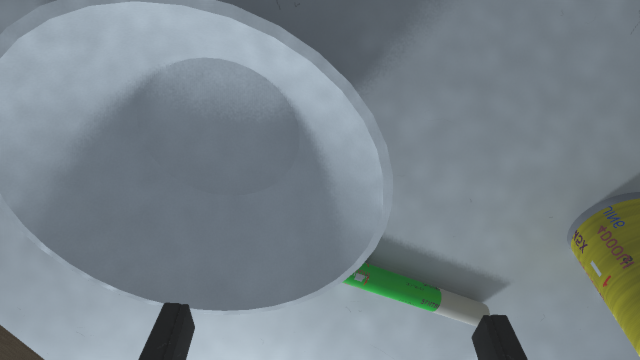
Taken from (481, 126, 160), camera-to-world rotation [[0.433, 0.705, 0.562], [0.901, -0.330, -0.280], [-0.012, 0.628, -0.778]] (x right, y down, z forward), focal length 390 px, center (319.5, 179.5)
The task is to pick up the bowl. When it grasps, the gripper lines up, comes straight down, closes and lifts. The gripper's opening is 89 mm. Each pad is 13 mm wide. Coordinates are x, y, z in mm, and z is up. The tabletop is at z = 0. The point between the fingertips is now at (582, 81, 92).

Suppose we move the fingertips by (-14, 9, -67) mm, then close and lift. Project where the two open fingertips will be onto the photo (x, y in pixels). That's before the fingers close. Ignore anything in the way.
(232, 149) and (444, 158)

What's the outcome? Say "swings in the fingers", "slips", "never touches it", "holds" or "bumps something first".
swings in the fingers

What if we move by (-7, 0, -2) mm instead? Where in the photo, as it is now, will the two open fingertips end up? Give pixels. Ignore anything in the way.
(179, 298) and (470, 309)

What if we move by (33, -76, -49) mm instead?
(137, 296) and (311, 302)
